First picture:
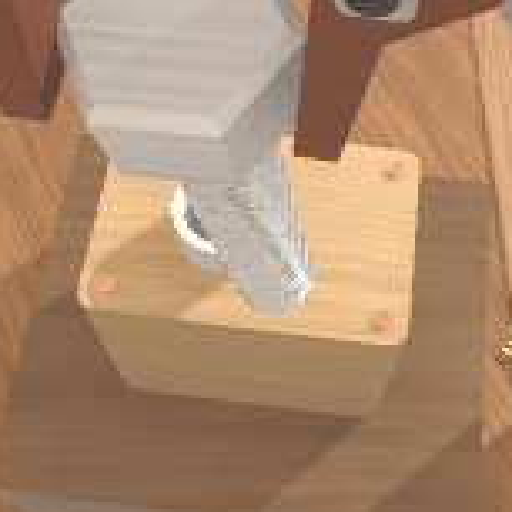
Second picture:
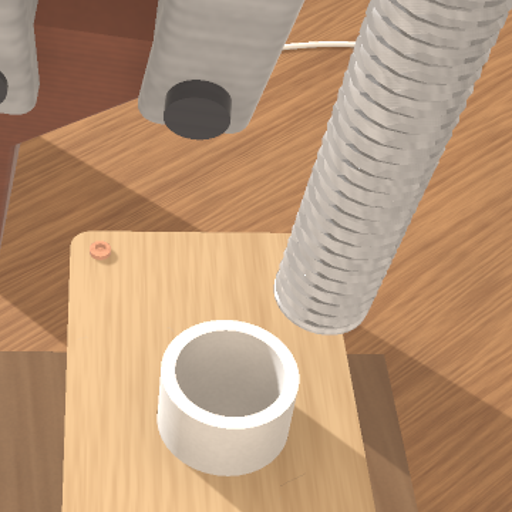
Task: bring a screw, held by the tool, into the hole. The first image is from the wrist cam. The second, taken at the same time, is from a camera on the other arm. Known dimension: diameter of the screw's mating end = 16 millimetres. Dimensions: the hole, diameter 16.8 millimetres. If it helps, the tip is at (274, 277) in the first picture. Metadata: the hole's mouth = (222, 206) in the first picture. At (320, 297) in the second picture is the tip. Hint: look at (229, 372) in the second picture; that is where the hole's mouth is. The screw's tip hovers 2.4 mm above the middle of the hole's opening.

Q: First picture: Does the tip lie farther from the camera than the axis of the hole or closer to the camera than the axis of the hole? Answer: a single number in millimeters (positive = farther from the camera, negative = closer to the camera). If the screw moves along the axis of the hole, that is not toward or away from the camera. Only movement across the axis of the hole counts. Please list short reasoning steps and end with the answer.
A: The first picture: tip at (274, 277), hole at (222, 206)
The second picture: tip at (320, 297), hole at (229, 372)
Let g be the gap along the axis, d the offset away from the first picture's camera, and s the offset to the right in the first picture
s ≈ 9.9 mm
In the first picture it looks -15.7 mm out along the axis: 0.41 g + 0.91 d - 0.05 s = -15.7
In the second picture it looks 14.0 mm out along the axis: 0.63 g - 0.3 d + 0.72 s = 14.0
Solving: g = 2.4 mm, d = -17.8 mm
=> -17.8

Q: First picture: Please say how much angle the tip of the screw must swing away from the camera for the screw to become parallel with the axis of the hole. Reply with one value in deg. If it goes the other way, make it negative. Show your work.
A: Tip at (274, 277)
50 mm back along its center line: (239, 189)
If it were straight, that would be at (275, 169)
The difference has a component of 16.0 px closer to the camera
At about 5.77 px/mm, that's 16.0 / 5.77 = 2.8 mm
Its top leans asin(2.8 / 50) = 3° that way, so its tip points farther from the camera
=> -3

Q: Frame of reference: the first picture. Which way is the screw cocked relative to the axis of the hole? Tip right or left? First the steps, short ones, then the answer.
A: Tip at (274, 277)
50 mm back along its center line: (239, 189)
If it were straight, that would be at (275, 169)
The difference has a component of 36.6 px left
At about 6.41 px/mm, that's 36.6 / 6.41 = 5.7 mm
Its top leans asin(5.7 / 50) = 7° that way, so its tip points right
=> Right
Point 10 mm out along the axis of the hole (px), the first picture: (220, 186)
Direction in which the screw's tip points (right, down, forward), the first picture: [0.05, 0.42, 0.91]
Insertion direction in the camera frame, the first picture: [-0.06, 0.48, 0.88]
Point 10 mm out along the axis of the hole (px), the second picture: (236, 329)
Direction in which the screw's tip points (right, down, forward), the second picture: [-0.11, 0.61, 0.79]
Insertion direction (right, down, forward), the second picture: [-0.03, 0.69, 0.73]
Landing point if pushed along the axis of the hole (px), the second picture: (318, 307)
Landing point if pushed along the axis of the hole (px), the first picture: (274, 281)

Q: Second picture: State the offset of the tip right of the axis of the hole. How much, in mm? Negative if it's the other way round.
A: 11.6

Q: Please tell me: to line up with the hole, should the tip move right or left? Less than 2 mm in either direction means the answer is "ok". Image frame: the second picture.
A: Left

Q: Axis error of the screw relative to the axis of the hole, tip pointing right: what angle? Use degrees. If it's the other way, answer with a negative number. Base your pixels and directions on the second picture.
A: -6

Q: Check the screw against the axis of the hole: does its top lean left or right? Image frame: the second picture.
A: Right
